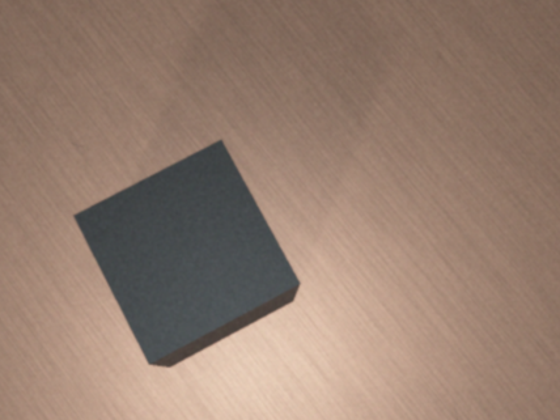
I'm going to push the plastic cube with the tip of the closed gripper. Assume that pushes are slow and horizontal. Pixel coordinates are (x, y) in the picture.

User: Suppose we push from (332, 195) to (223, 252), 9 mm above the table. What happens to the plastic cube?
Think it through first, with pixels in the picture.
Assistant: In the picture, it goes mostly left.
The center of mass is at (193, 262). Projected to the push's height, it's at (196, 268).
The push's line passes through the center of mass.
Pushing left, through the center of mass, slides it with almost no turn.
Answer: It slides along with almost no turn.
